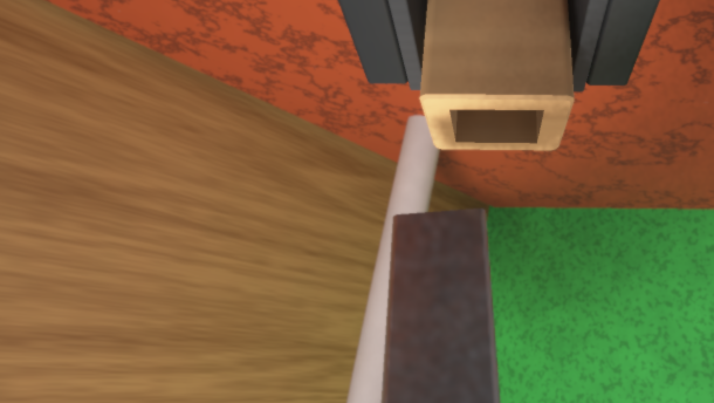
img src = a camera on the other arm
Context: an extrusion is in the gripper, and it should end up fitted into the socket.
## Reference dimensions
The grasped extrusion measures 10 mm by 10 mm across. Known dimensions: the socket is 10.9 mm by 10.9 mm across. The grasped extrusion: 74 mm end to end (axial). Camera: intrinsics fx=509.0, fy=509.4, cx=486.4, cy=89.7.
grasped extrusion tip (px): (442, 233)
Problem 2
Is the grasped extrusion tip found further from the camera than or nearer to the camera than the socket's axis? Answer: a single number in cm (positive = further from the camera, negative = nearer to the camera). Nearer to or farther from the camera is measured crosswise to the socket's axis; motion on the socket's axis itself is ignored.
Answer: 0.02
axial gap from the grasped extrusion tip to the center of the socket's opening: 1.30 cm
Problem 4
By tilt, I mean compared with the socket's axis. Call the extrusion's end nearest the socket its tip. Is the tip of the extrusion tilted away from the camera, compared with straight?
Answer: Yes
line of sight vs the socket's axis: 68.1°
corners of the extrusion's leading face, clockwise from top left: (391, 214), (485, 207), (487, 250), (404, 256)
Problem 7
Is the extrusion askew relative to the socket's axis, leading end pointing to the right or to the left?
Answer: left
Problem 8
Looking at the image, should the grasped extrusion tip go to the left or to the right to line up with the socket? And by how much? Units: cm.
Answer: 0.60 cm right
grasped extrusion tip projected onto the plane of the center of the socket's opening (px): (448, 126)
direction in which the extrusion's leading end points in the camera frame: [-0.07, -0.73, 0.68]
